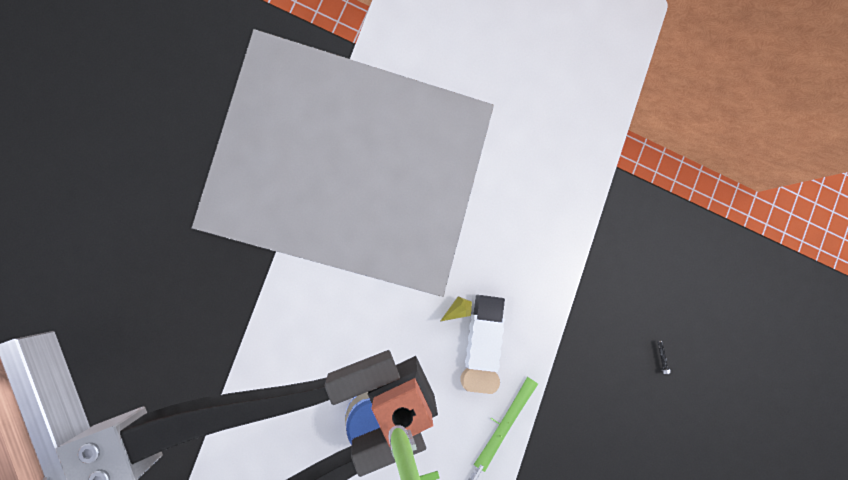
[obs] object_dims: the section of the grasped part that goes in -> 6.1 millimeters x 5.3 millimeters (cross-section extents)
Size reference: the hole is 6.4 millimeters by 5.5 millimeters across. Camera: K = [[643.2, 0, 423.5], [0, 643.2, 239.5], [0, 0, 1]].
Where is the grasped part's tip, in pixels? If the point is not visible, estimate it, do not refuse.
(398, 435)
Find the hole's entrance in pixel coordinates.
(402, 417)
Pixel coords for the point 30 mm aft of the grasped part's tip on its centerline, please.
(407, 469)
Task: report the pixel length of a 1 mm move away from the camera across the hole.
3.6
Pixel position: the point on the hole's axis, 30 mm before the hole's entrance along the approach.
(401, 452)
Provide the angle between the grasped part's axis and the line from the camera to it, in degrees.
14°
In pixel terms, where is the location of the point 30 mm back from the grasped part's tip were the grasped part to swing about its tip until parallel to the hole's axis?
(396, 475)
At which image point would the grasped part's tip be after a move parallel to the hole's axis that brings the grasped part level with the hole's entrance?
(398, 427)
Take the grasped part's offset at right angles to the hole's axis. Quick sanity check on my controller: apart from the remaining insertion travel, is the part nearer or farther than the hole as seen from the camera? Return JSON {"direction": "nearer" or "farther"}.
{"direction": "farther"}
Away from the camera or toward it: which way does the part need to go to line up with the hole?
toward
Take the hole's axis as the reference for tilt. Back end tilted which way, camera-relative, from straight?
Toward the camera.
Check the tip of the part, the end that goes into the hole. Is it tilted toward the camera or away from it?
Away from it
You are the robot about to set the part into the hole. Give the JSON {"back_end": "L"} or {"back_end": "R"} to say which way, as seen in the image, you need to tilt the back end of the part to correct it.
{"back_end": "L"}
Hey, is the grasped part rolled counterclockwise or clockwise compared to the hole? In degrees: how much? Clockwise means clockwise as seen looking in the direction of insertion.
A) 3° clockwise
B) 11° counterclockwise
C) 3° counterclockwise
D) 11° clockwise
D
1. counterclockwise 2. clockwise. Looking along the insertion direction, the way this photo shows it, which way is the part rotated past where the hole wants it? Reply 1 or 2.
2
